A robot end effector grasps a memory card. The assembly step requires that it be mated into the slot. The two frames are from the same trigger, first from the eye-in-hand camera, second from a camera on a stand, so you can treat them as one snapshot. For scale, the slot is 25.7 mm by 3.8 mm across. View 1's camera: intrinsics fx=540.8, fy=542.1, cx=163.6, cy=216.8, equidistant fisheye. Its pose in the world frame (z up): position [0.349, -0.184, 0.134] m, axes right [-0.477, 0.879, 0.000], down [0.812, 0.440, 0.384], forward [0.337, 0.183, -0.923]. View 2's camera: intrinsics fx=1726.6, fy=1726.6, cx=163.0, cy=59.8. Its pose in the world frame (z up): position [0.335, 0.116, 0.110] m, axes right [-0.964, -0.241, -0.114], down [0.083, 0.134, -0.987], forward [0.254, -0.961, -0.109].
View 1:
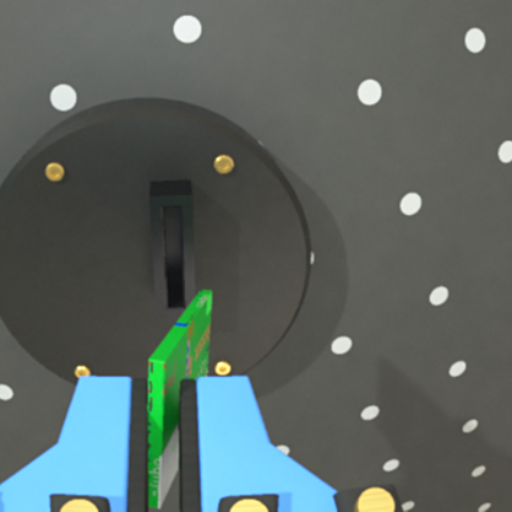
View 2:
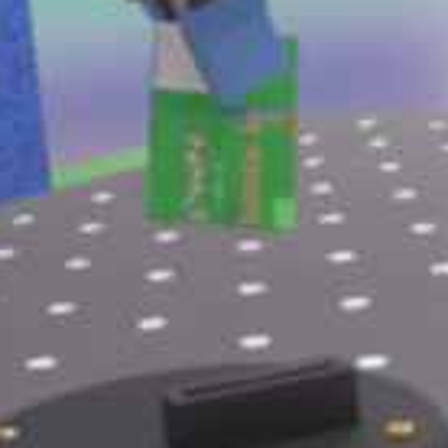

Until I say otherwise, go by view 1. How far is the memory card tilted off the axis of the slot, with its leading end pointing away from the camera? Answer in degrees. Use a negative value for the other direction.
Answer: 15
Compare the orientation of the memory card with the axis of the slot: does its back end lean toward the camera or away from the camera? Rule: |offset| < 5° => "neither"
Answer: toward
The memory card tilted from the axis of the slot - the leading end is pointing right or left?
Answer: right
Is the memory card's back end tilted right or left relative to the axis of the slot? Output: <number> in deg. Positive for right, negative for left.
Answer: -14
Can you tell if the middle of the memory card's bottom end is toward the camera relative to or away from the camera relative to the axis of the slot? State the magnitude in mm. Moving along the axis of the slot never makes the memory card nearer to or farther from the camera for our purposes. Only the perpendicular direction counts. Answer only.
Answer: away, 5.1 mm
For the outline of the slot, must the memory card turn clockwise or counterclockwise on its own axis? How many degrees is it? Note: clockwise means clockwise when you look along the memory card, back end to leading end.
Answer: counterclockwise, 3°
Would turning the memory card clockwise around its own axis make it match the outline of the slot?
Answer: no
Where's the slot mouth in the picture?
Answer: (173, 260)
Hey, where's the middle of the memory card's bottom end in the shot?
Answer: (203, 351)
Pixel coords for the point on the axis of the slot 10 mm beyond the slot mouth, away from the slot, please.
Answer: (174, 282)
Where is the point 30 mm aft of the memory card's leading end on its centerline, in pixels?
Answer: (158, 433)
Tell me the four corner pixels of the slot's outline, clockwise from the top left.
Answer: (162, 208), (180, 207), (183, 308), (167, 309)
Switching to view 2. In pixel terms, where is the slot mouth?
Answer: (257, 378)
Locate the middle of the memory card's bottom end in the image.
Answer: (220, 225)
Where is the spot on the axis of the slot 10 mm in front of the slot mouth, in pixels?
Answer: (250, 319)
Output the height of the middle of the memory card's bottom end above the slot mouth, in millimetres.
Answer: 27.7 mm
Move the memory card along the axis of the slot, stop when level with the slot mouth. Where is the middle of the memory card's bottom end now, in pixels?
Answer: (238, 392)
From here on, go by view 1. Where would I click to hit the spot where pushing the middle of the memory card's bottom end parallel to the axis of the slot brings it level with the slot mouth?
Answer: (195, 279)
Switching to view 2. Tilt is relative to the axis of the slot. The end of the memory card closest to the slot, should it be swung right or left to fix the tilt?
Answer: It should be swung right.
